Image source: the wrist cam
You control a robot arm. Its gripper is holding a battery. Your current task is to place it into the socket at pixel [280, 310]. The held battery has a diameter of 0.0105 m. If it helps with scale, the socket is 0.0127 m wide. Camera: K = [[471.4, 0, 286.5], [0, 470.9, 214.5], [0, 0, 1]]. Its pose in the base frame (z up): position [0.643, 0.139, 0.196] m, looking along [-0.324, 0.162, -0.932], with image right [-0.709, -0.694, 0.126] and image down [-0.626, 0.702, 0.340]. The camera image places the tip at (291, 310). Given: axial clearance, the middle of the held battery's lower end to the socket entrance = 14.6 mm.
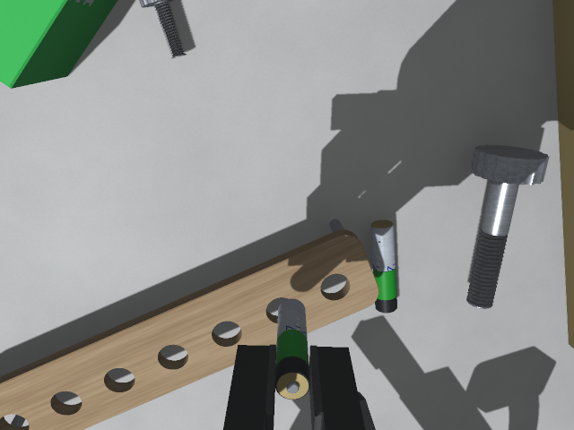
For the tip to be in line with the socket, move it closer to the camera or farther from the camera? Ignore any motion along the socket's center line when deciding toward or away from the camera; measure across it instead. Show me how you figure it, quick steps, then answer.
Tip at (291, 310), socket at (280, 310)
Gap along the axis ≈ 14.6 mm
Pushed straight in, it lands at (286, 291)
Its miss has a component of 17.3 px closer to the camera
Scale that way ≈ 2.08 px/mm
Offset = 17.3 / 2.08 = 8.3 mm
Final answer: Farther
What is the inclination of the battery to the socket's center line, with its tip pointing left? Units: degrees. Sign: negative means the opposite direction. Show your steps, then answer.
Tip at (291, 310)
30 mm back along its center line: (292, 357)
If it were straight, that would be at (304, 358)
The difference has a component of 11.3 px left
At about 3.07 px/mm, that's 11.3 / 3.07 = 3.7 mm
Its tail end leans asin(3.7 / 30) = 7° that way, so its tip points right
Final answer: -7
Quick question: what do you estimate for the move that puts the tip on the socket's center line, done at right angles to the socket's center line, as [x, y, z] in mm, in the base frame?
[-4.5, 8.2, 0.0]
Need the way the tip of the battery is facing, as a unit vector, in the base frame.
[-0.11, -0.08, -0.99]
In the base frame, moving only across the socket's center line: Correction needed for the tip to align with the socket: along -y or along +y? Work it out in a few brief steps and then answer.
Move right ≈ -4.3 mm, along [-0.56, -0.83, 0.00]
Move farther from the camera ≈ 8.3 mm, along [-0.83, 0.56, 0.00]
y: -4.3 × -0.83 + 8.3 × 0.56 = 8.2 mm
Final answer: +y
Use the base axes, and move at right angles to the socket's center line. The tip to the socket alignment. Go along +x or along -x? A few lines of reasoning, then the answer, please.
Move right ≈ -4.3 mm, along [-0.56, -0.83, 0.00]
Move farther from the camera ≈ 8.3 mm, along [-0.83, 0.56, 0.00]
x: -4.3 × -0.56 + 8.3 × -0.83 = -4.5 mm
Final answer: -x
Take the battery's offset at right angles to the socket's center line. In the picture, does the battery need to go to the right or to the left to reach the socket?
It needs to go to the left.
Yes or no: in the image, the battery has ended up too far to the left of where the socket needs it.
No
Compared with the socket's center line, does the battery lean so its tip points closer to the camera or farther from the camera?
Farther
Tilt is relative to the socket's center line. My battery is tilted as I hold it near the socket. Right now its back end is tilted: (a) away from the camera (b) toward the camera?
b
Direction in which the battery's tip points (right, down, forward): [0.00, -0.32, 0.95]
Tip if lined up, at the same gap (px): (285, 330)
